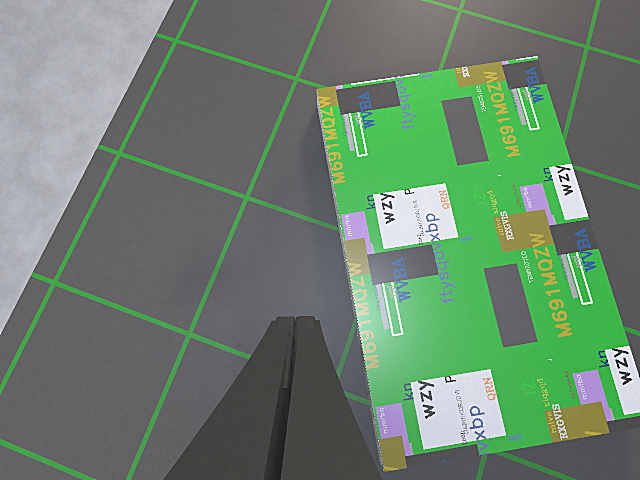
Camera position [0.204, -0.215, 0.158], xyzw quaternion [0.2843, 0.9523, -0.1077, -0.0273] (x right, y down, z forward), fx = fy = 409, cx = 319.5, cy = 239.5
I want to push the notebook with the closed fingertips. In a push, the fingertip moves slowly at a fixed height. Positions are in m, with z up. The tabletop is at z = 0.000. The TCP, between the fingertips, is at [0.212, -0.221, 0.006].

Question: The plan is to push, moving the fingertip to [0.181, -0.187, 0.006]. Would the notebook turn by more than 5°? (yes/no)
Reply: yes
